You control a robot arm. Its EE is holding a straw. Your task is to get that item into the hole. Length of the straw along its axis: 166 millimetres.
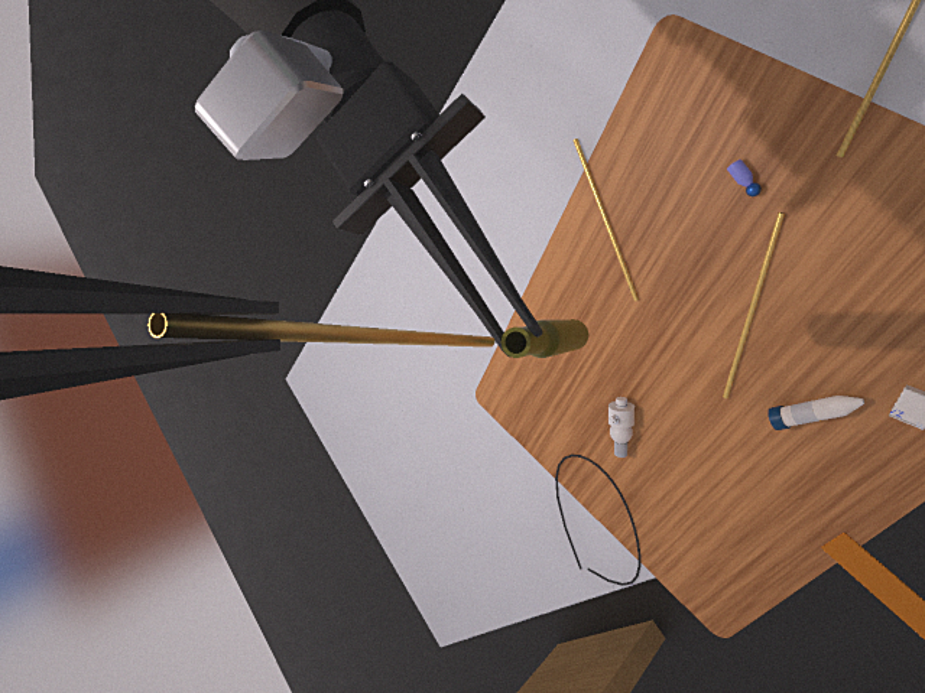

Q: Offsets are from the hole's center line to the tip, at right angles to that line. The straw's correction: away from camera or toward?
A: Toward the camera.
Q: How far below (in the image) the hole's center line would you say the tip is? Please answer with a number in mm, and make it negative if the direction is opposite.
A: -1.7
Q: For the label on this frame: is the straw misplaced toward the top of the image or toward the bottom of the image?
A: Top
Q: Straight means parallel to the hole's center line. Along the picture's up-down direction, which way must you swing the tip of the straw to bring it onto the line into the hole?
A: Upward
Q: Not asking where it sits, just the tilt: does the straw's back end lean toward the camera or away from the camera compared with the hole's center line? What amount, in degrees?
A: 0°
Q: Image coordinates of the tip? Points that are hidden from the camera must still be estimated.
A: [489, 342]
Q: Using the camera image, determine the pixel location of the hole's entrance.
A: [515, 342]
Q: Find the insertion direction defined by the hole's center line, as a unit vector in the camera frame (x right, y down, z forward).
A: [0.41, -0.02, 0.91]
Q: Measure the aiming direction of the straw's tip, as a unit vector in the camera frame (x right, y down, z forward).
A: [0.42, 0.04, 0.91]
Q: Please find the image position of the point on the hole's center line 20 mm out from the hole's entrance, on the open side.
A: [500, 344]
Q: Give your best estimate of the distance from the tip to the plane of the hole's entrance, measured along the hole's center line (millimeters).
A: 2.7
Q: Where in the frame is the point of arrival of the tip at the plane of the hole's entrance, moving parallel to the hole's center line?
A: [492, 341]
